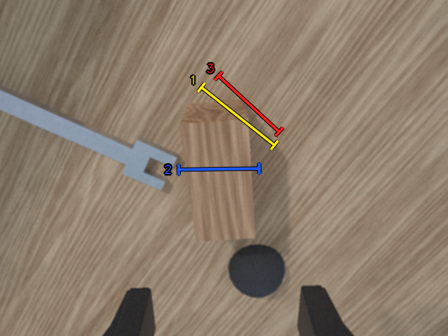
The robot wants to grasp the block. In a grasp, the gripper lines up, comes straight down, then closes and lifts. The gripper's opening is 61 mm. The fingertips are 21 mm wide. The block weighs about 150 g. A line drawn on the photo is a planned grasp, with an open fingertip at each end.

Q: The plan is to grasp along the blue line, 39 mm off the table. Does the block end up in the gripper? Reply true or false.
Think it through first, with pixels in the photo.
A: Open fingertips: (178, 169) and (259, 168)
Way in: clear.
The fingers overlap it by 18 mm from their tips.
Width at the pads: 46 mm
Once gripped, the pads press on it head-on.
Weight: about 150 g
Center of mass: (220, 169), 5 mm horizontally from the middle of where it's gripped
The pads can hold that.
Answer: true
